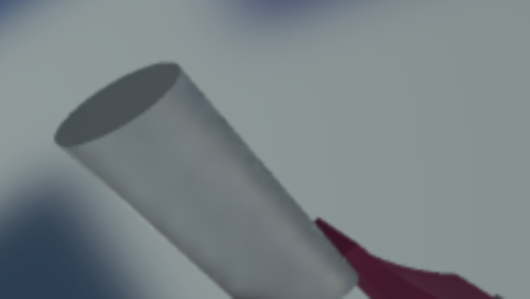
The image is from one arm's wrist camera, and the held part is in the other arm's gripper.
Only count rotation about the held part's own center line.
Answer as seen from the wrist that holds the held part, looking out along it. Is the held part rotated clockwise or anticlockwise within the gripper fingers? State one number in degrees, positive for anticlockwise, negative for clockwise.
24.8
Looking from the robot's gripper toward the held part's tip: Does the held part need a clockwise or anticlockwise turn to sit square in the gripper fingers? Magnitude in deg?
24.8° clockwise
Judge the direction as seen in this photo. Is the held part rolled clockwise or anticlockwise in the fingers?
clockwise
